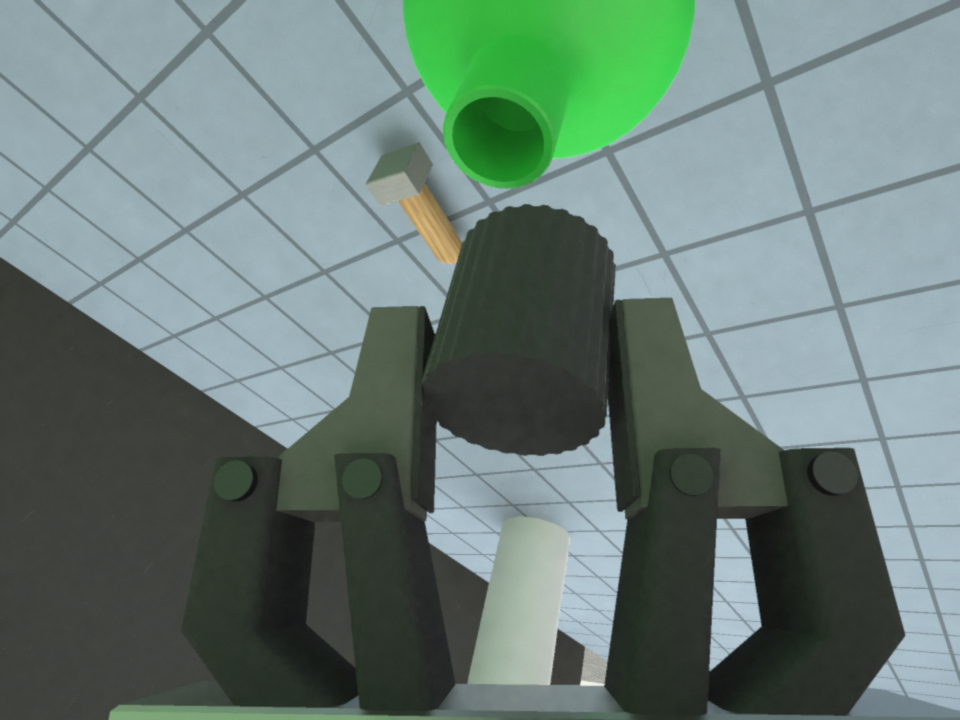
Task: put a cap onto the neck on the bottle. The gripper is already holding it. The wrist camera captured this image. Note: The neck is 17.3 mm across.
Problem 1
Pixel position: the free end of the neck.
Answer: (497, 142)

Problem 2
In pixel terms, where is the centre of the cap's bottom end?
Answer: (536, 267)

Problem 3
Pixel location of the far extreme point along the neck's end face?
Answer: (486, 186)

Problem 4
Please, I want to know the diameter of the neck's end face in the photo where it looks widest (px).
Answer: 116 px

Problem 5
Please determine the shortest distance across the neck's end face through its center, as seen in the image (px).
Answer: 99 px

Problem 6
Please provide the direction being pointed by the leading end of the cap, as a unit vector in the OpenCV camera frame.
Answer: [0.18, -0.79, 0.59]

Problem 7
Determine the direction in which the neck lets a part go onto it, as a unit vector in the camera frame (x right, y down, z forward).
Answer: [0.24, -0.79, 0.57]

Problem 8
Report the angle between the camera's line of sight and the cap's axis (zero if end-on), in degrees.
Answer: 44°

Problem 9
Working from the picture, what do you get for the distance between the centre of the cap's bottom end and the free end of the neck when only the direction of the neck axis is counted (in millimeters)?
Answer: 12.3 mm

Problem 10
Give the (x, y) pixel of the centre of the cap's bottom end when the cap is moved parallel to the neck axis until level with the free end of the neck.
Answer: (549, 215)

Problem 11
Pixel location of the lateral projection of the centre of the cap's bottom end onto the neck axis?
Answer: (478, 192)

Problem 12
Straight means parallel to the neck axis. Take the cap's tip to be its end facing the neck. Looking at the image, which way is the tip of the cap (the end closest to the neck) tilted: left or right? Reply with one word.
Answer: left

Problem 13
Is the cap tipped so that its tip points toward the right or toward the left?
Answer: Its tip points toward the left.

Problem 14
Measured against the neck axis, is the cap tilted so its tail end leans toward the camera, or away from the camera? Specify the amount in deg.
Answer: toward, 1°

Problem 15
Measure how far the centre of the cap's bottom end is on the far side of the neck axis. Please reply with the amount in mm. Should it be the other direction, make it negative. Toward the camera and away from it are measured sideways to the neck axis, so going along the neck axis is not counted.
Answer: 10.3

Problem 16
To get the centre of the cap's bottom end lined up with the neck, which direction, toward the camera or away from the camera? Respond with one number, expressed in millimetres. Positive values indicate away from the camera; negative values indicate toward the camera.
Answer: -10.3

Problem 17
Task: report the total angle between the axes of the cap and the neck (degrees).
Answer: 3°

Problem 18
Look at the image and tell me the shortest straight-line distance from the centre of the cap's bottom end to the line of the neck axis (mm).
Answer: 15.3 mm
